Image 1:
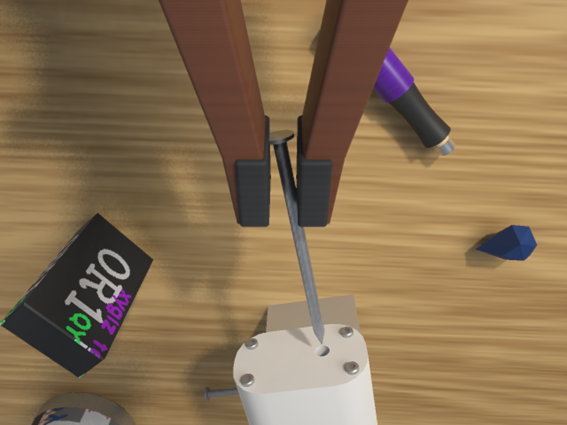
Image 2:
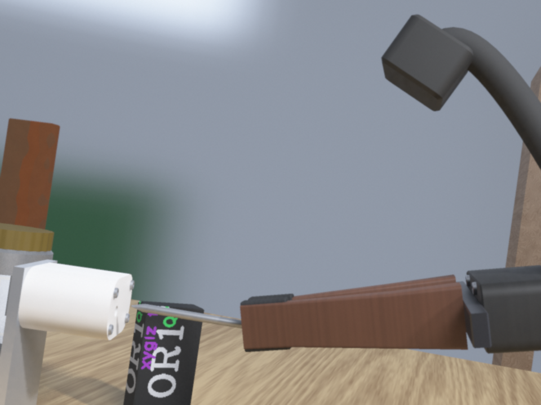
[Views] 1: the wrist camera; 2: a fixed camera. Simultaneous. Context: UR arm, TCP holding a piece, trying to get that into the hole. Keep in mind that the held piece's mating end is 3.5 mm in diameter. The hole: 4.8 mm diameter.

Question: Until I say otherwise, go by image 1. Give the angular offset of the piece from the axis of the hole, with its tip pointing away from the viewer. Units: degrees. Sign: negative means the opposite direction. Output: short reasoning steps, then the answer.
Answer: If it were straight, the piece would be seen about 46° from end-on
It's seen about 47° from end-on
Its rear end leans 47 - 46 = 1° away from the viewer, so its tip points toward the viewer
Final answer: -1

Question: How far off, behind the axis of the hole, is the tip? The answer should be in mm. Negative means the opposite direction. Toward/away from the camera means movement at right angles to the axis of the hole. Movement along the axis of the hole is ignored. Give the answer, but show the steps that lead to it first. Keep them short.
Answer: Image 1: tip at (321, 343), hole at (322, 350)
Image 2: tip at (131, 305), hole at (116, 311)
Let g be the gap along the axis, d the offset away from image 1's camera, and s the offset to the right in image 1
s ≈ 0.3 mm
In image 1 it looks 2.1 mm out along the axis: 0.71 g + 0.71 d = 2.1
In image 2 it looks -3.1 mm across the axis (down is positive): 0.97 d + 0.26 s = -3.1
Solving: g = 6.2 mm, d = -3.3 mm
Final answer: -3.3
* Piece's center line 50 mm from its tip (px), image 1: (292, 201)
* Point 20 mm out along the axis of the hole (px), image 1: (312, 303)
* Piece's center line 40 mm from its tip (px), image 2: (222, 321)
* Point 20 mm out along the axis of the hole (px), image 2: (161, 317)
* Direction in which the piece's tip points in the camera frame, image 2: [-0.99, -0.16, 0.00]
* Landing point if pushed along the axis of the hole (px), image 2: (116, 303)
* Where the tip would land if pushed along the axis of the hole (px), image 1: (324, 358)

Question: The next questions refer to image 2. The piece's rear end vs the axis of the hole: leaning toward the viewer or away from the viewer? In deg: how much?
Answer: Away, 1°
